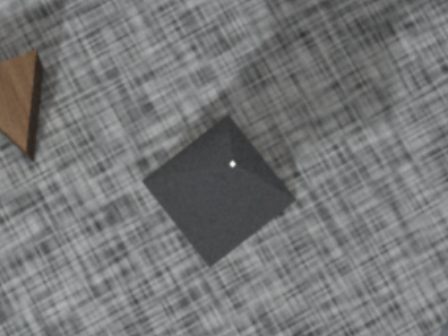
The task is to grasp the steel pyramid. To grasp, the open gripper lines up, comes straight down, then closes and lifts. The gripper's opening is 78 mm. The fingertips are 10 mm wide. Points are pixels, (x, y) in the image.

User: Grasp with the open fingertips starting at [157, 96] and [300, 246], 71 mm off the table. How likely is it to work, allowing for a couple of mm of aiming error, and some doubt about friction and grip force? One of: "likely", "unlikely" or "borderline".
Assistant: likely
